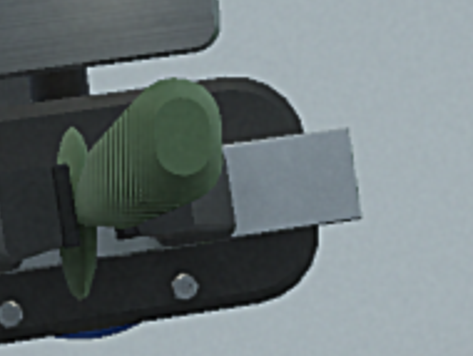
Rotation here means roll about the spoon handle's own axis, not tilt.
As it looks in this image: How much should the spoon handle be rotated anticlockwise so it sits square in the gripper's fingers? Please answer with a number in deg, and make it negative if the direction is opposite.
6
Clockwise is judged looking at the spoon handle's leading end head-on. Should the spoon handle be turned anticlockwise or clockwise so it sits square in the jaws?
anticlockwise
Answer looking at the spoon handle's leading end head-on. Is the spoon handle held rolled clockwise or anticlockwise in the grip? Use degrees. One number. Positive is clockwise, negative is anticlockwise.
6
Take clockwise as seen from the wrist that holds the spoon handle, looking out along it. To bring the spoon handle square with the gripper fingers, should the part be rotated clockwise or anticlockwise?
clockwise
